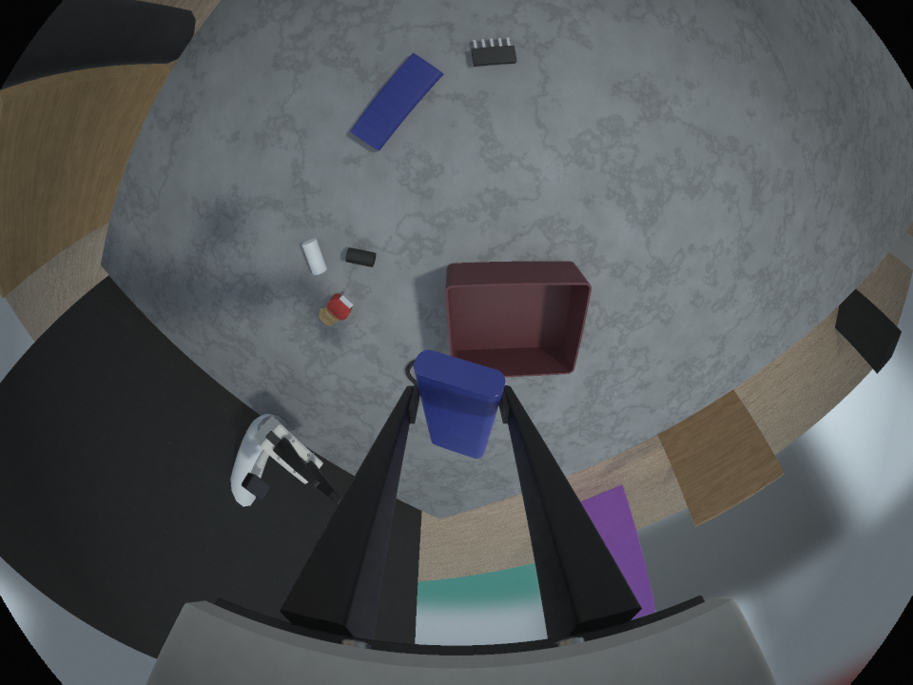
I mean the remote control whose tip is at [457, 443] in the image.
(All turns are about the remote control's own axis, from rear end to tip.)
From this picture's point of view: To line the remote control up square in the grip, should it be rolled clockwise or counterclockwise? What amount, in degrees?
20 deg counterclockwise
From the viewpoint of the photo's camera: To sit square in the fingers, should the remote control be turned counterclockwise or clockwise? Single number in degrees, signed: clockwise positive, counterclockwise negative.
-20
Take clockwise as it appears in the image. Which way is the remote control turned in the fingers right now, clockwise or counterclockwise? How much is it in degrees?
20 deg clockwise
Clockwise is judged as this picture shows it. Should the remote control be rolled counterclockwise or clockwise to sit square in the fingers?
Counterclockwise
